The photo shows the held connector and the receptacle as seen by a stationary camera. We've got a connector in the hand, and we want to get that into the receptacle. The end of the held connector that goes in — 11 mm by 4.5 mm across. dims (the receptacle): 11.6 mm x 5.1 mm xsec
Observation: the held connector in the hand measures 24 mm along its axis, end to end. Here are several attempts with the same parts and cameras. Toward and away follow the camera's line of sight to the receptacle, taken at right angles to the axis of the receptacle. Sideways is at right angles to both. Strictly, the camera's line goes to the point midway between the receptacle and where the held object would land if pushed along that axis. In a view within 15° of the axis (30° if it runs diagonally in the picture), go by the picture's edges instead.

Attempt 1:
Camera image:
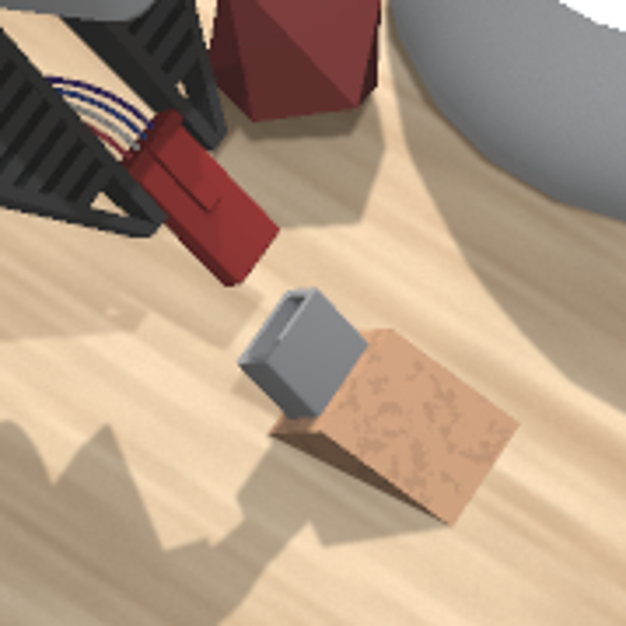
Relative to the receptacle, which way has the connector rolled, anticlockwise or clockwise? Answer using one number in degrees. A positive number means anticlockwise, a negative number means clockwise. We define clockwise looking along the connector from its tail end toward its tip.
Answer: 0
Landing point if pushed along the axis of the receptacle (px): [299, 308]
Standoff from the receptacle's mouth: 10 mm

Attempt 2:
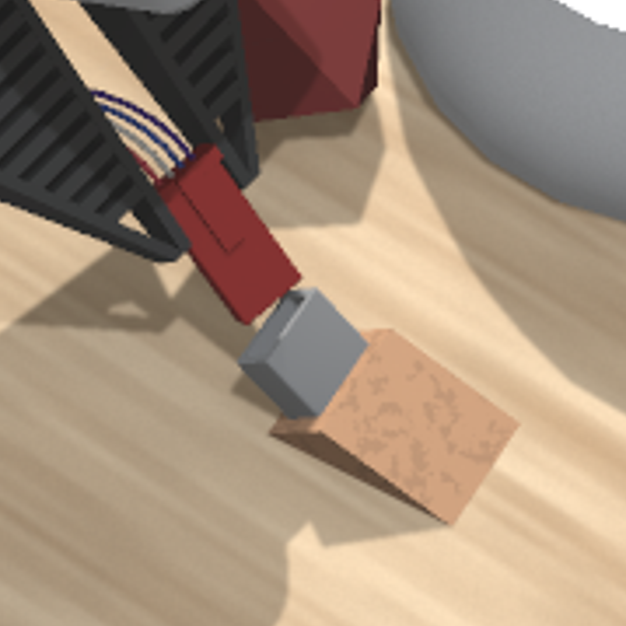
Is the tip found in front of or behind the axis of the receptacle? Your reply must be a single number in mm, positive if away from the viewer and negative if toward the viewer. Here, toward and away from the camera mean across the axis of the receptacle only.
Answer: +3
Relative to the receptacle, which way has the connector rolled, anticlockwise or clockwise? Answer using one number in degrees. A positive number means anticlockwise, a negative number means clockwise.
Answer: -18
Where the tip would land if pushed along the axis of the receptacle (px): [279, 310]
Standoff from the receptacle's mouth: 2 mm

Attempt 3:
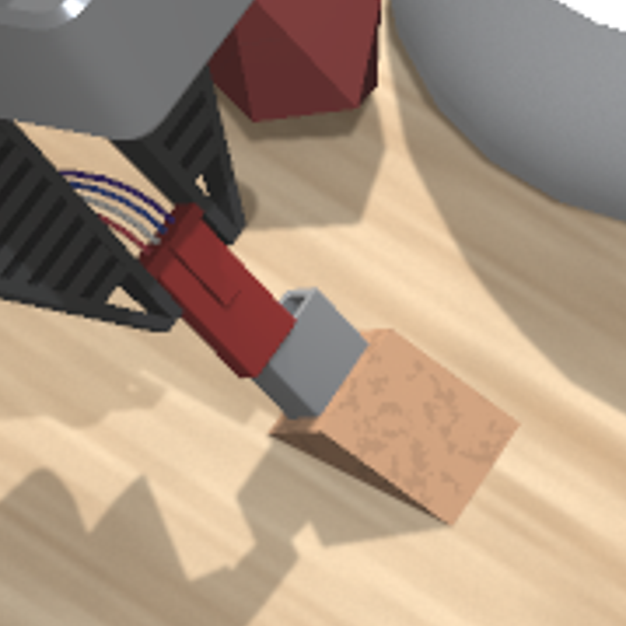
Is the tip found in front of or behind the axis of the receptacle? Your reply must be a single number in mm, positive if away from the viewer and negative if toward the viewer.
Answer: -6
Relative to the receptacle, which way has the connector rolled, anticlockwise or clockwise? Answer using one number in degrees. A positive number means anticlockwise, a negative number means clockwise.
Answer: -2
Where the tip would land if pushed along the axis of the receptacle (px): [272, 354]
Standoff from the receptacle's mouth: 1 mm

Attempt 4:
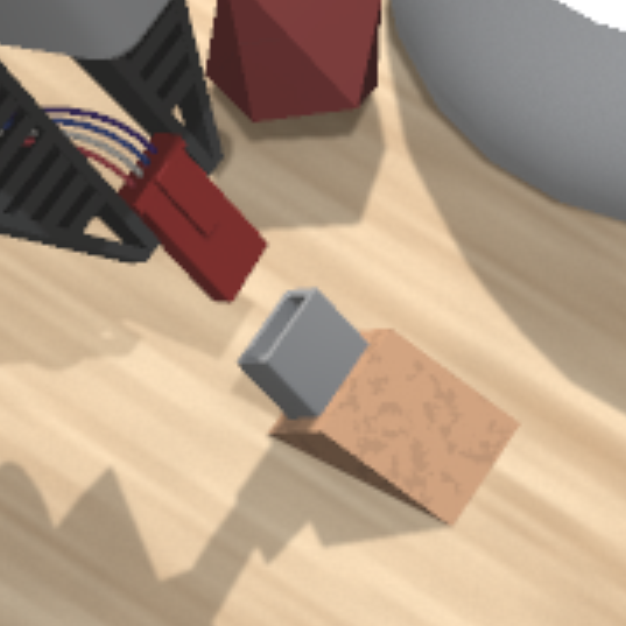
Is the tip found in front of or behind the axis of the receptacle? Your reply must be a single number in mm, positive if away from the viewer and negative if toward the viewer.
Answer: +1
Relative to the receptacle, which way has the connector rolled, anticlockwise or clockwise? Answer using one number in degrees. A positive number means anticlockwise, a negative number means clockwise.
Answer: -2
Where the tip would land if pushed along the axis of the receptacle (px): [282, 317]
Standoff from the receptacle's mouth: 9 mm

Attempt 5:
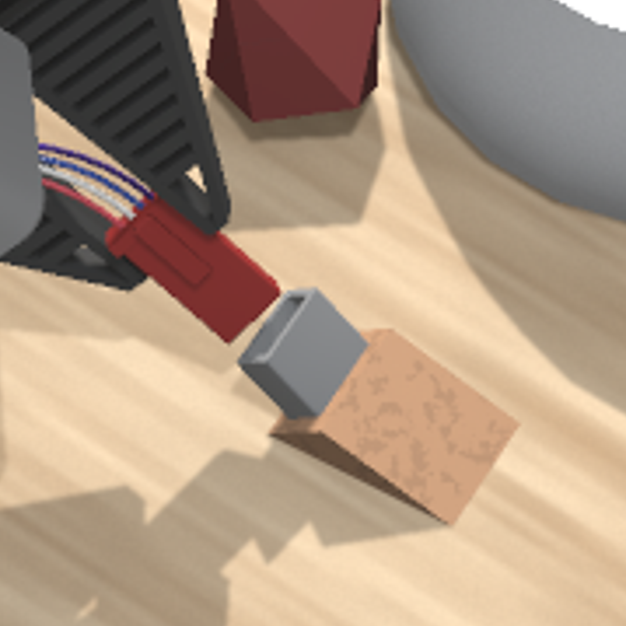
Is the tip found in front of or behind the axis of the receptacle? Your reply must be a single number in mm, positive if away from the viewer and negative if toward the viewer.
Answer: +3
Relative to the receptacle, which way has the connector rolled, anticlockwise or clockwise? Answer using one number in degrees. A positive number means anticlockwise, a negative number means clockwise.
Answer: -37
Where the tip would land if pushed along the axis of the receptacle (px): [264, 325]
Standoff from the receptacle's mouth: 3 mm

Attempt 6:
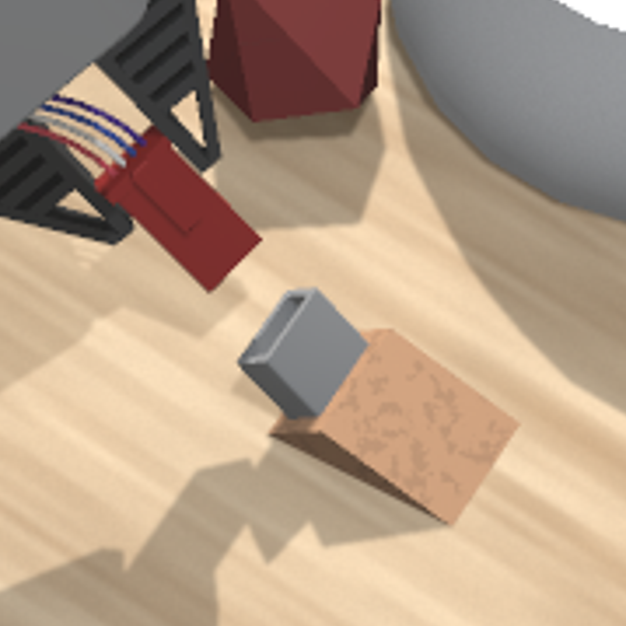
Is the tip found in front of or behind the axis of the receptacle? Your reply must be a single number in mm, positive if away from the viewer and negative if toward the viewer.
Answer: +5
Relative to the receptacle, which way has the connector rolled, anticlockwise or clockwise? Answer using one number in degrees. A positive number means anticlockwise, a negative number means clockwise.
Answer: -25
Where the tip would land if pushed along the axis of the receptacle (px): [274, 307]
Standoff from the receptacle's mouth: 10 mm

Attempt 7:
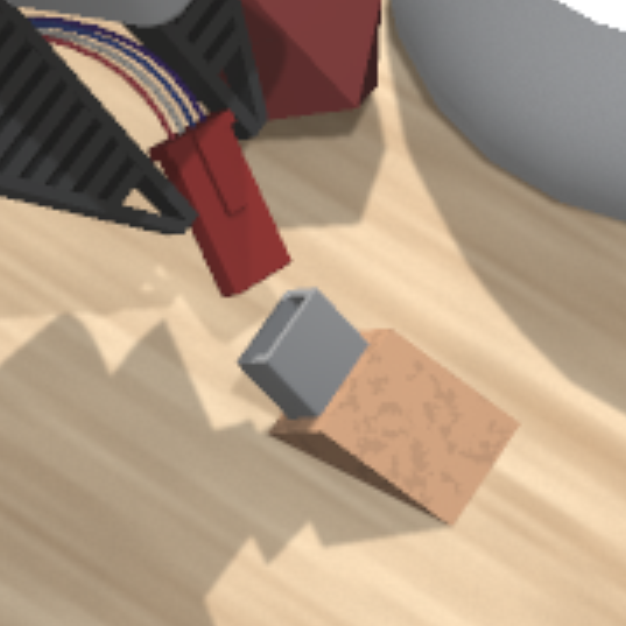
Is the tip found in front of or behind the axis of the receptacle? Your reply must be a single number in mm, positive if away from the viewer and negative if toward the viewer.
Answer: +4
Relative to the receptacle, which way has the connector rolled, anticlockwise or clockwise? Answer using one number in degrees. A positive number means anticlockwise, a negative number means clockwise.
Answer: -2
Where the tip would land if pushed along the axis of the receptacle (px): [281, 305]
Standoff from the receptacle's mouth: 5 mm
